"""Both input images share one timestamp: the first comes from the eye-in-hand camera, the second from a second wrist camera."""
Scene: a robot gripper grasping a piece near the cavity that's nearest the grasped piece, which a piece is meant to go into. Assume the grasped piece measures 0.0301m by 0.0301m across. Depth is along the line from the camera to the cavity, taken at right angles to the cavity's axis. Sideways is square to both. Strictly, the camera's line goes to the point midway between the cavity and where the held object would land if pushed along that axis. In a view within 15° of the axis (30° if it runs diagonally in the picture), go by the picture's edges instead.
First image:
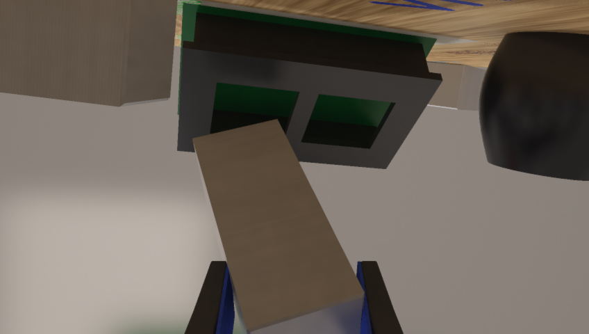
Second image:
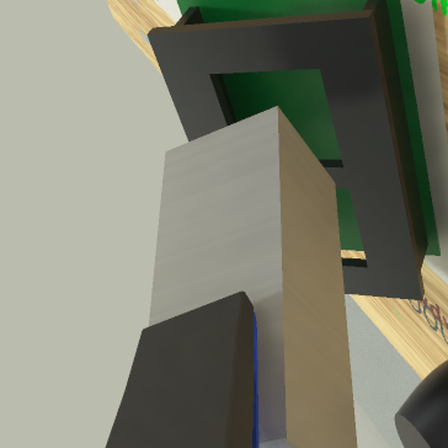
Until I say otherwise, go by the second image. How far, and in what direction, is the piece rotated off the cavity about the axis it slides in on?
12 degrees counterclockwise
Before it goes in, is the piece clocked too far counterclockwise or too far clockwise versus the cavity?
counterclockwise
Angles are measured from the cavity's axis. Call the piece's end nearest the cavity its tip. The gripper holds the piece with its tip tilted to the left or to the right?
The tip is tilted to the left.
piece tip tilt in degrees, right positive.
-21
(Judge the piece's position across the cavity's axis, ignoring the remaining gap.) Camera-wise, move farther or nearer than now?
Farther
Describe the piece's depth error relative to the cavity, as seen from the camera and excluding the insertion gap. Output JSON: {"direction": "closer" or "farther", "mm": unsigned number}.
{"direction": "closer", "mm": 6.6}
